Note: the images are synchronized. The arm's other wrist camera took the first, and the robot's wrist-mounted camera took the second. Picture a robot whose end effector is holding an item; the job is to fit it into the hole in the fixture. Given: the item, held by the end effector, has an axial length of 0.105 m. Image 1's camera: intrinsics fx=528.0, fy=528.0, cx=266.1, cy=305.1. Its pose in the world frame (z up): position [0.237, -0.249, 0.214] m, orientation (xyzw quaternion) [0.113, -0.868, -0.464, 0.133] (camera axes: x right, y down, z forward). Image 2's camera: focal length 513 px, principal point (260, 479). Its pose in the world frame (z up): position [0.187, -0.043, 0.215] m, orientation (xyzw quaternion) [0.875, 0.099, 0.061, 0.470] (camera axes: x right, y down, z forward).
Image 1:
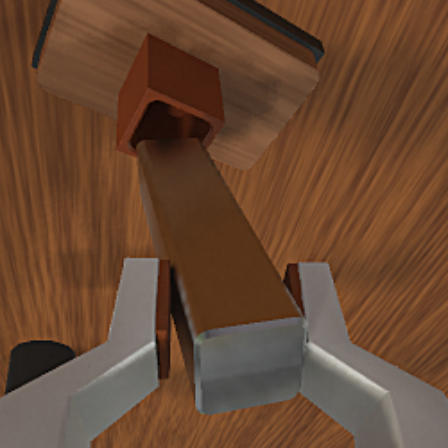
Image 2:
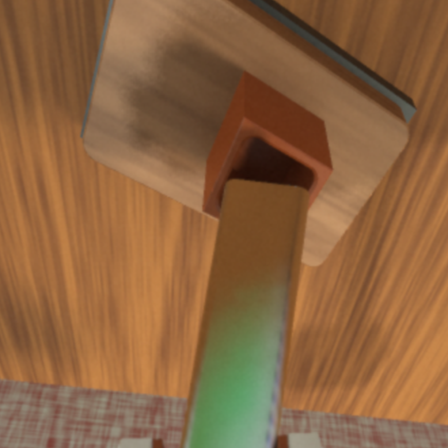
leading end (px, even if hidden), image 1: (171, 170)
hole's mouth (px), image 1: (170, 137)
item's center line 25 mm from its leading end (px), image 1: (183, 200)
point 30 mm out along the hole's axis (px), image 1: (172, 197)
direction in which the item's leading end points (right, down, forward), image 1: [-0.29, -0.58, 0.76]
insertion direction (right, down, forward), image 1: [-0.13, -0.84, 0.53]
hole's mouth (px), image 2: (265, 192)
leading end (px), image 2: (267, 211)
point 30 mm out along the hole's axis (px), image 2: (267, 249)
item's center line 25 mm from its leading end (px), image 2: (255, 289)
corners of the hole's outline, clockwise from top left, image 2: (248, 134), (319, 175), (279, 241), (214, 208)
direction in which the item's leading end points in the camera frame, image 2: [0.13, -0.97, 0.22]
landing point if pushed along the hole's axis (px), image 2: (265, 184)
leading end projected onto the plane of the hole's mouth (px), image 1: (170, 141)
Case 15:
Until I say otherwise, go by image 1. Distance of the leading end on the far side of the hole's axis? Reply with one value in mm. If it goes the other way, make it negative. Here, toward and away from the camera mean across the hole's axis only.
2
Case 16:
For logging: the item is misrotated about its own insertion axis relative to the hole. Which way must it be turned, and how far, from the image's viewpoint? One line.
clockwise 26 degrees
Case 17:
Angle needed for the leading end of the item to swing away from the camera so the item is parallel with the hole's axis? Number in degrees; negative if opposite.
-21
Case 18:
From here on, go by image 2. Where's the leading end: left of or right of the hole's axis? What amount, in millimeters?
0 mm
